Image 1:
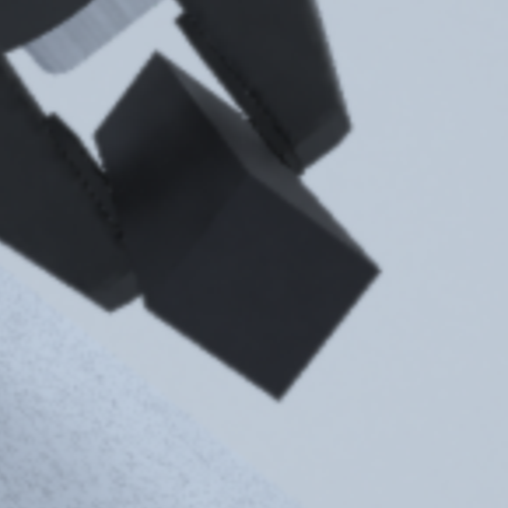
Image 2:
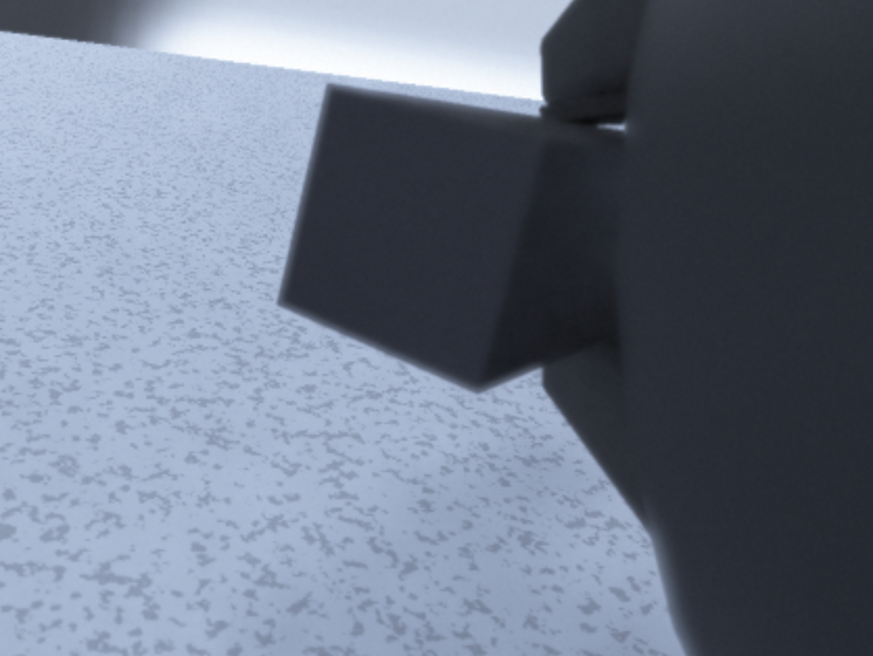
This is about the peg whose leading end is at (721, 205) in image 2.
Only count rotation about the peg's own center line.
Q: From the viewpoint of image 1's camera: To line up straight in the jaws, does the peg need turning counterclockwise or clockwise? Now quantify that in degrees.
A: 16° clockwise

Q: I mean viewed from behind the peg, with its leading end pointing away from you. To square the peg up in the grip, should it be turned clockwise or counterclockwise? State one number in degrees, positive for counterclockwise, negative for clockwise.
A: 16

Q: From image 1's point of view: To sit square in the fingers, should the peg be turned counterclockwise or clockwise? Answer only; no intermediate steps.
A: clockwise
